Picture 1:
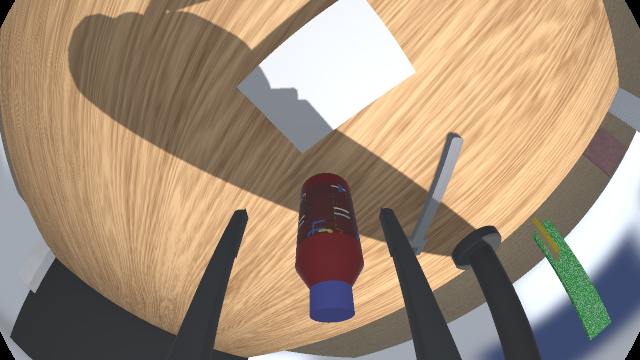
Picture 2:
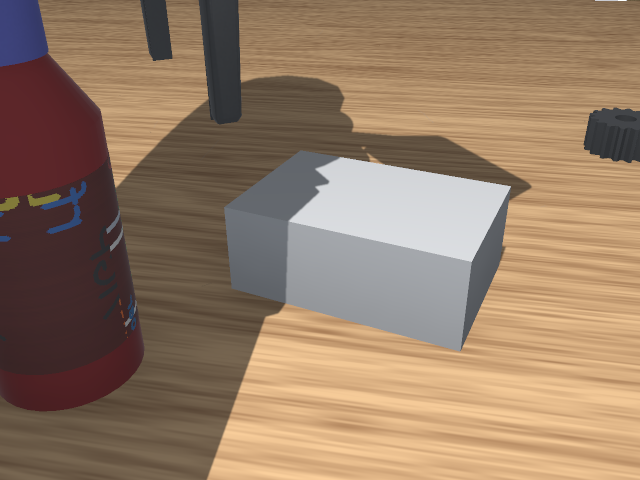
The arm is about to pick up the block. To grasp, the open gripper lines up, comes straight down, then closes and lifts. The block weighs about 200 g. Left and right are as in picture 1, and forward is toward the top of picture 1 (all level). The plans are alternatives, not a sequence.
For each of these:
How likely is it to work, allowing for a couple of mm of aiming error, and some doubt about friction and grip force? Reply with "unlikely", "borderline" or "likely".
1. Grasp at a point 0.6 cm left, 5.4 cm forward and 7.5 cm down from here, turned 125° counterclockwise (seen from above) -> likely
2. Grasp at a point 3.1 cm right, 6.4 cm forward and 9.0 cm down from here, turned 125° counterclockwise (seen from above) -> unlikely
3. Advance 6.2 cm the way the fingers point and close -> unlikely
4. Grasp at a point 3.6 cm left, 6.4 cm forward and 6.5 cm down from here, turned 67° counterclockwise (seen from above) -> unlikely
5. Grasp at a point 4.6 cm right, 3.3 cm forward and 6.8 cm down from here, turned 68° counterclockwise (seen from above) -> unlikely
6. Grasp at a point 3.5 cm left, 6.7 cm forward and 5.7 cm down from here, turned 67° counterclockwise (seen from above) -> unlikely
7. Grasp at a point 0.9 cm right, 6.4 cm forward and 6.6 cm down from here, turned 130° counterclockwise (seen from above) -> likely
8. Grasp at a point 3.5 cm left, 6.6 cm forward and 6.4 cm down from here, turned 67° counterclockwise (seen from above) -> unlikely
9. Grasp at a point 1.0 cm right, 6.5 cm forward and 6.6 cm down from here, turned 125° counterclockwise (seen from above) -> likely
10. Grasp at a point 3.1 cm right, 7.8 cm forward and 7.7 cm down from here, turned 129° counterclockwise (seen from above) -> borderline
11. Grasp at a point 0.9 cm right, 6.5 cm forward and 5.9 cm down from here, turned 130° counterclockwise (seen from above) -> likely
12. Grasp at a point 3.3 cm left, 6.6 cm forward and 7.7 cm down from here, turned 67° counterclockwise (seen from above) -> unlikely
